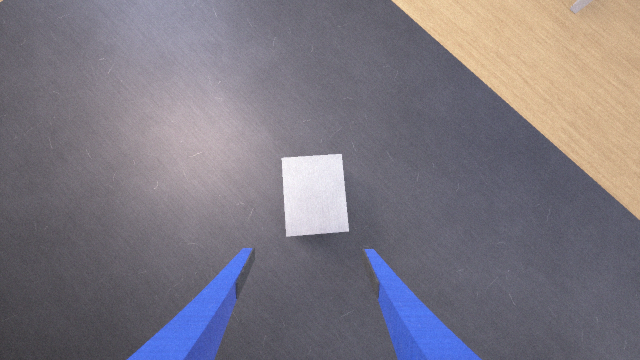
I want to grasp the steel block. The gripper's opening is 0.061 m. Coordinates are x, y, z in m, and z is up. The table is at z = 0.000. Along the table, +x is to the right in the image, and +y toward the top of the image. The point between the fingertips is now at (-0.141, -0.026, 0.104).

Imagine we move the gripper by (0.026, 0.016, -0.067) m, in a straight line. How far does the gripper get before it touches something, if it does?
About 0.053 m

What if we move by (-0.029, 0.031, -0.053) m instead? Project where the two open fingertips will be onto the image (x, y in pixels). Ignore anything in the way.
(234, 204) and (311, 205)

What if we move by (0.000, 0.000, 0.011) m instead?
(250, 255) and (366, 255)
